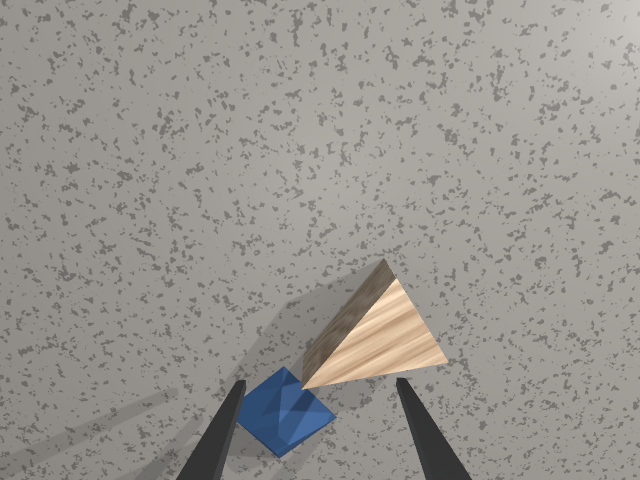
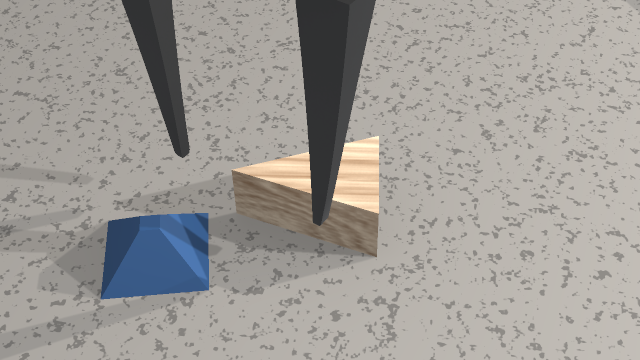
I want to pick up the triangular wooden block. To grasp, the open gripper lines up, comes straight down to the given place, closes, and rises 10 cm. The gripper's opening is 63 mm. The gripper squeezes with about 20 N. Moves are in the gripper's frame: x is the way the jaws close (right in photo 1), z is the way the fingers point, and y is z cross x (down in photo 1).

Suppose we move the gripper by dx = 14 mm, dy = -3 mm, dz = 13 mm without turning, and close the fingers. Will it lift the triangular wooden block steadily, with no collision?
Yes.
